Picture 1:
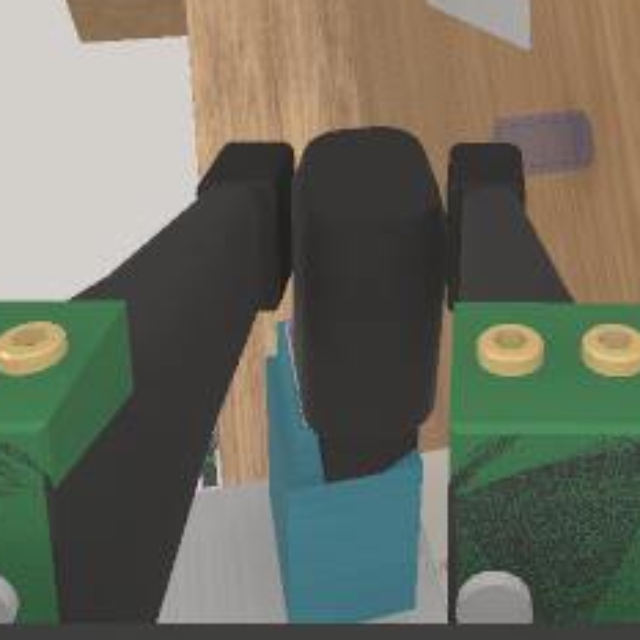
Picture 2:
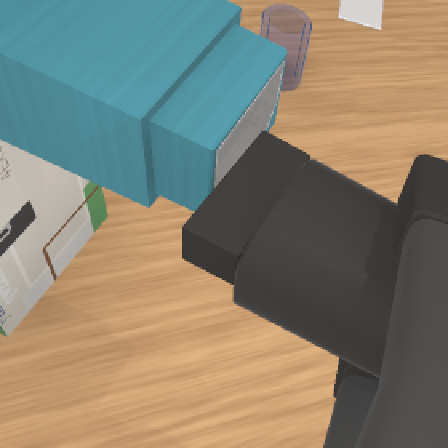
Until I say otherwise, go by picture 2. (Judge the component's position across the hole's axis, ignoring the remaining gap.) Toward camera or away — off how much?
7.9 mm toward the camera.
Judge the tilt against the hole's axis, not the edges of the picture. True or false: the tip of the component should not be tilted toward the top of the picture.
True
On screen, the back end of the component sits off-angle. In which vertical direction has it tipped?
Down
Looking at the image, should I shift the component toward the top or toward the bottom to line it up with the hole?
Shift it toward the top of the image.
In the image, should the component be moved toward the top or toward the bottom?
Top
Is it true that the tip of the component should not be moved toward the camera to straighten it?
No
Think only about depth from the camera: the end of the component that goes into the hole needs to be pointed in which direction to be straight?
Toward the camera
